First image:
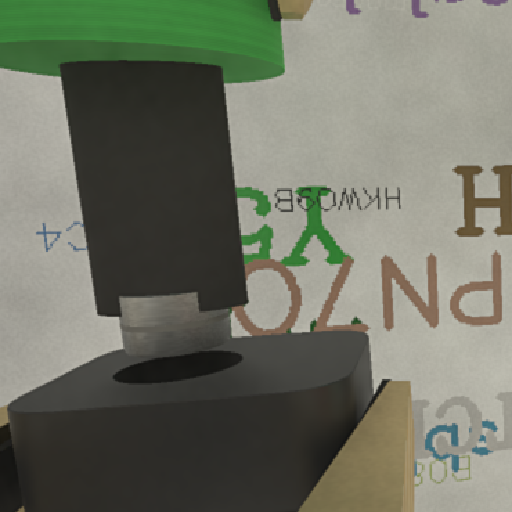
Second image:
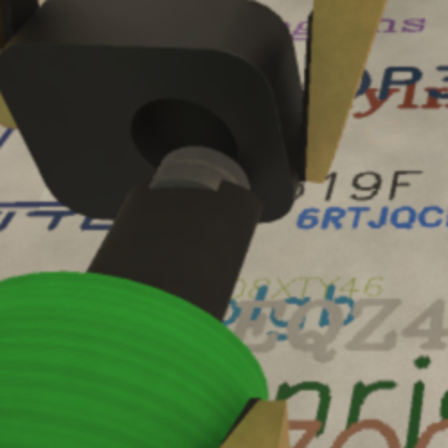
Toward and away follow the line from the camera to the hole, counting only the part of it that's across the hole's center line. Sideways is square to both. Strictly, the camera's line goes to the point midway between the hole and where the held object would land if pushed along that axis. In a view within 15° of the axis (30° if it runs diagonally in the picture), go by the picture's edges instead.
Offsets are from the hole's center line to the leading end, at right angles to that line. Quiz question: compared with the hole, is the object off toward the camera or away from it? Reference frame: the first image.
Away from it
